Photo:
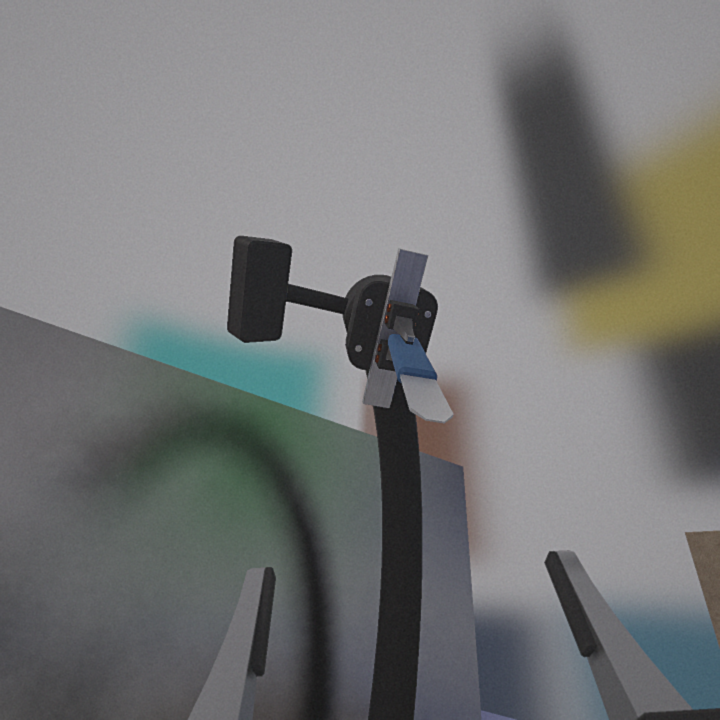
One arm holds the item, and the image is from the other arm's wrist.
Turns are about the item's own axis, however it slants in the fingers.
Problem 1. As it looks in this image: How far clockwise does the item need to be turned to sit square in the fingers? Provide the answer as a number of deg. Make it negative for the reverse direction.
3

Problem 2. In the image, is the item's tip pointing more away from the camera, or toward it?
toward

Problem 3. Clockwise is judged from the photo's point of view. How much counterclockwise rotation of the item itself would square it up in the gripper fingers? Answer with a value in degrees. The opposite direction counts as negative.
-3
